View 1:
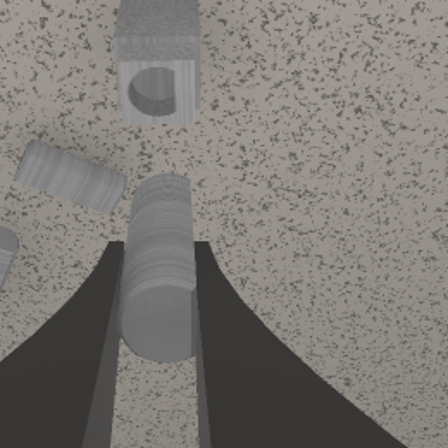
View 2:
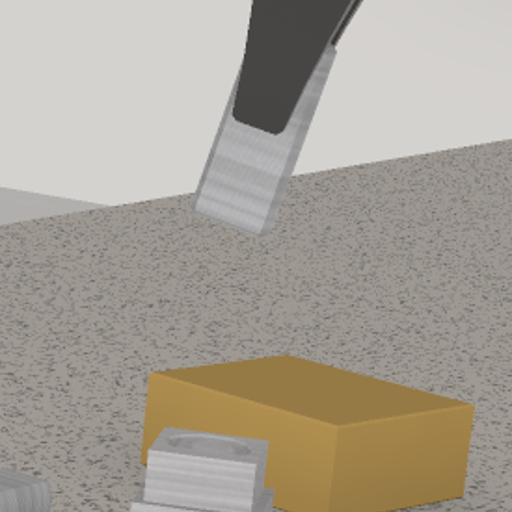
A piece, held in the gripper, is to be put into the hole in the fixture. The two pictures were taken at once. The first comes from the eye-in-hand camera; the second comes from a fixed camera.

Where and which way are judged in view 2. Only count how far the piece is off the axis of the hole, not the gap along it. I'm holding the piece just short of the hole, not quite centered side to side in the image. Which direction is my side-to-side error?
Leftward.

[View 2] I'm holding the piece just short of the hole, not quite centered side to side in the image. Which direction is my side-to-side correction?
Rightward.

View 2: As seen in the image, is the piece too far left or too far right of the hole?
Too far left

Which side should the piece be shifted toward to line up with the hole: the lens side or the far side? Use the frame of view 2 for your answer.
the far side

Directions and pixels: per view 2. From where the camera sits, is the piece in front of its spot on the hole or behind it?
in front

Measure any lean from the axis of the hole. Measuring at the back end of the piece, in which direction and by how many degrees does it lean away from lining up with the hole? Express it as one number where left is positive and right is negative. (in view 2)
-14°

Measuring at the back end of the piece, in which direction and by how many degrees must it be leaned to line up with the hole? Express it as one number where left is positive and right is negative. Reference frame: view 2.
+14°

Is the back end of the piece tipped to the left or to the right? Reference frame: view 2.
right

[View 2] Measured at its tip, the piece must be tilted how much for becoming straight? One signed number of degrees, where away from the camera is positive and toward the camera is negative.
-2°
